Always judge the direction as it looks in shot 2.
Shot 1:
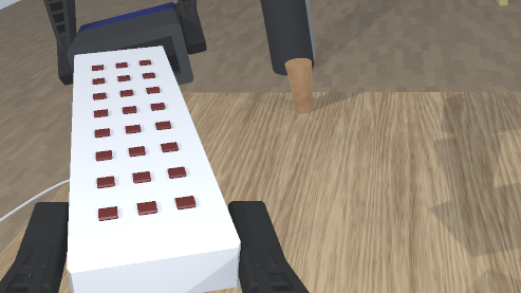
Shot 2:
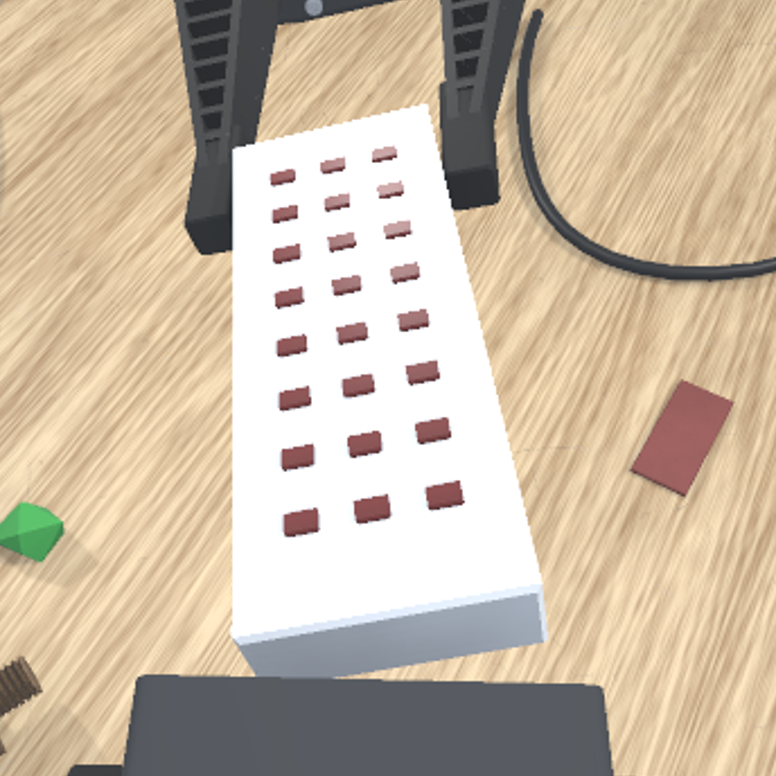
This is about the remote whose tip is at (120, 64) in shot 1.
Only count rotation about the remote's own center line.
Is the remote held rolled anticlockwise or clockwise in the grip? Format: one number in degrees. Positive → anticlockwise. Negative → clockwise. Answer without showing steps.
-3
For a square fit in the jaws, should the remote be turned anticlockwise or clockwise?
anticlockwise
